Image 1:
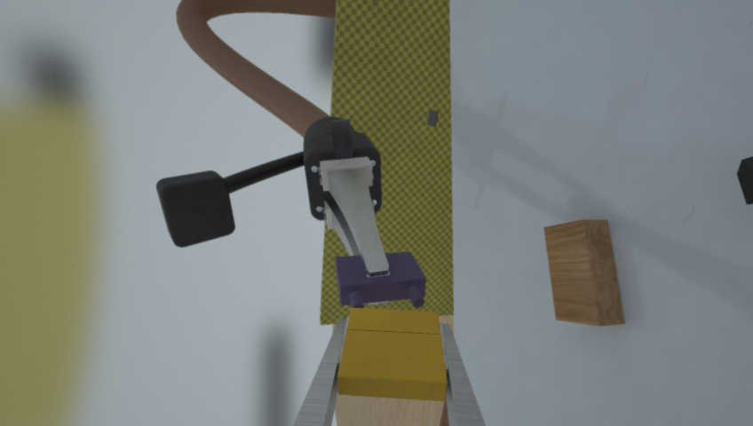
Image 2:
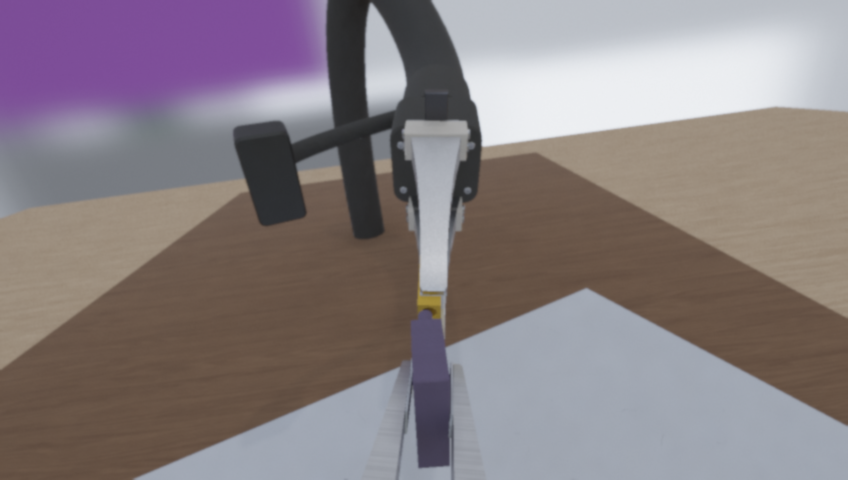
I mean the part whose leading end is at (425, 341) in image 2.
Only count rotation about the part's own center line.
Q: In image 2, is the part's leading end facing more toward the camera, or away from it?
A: Away
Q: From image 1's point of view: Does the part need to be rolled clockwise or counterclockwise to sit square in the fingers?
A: Counterclockwise
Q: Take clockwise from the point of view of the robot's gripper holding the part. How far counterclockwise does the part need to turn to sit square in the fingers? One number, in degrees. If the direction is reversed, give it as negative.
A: -4
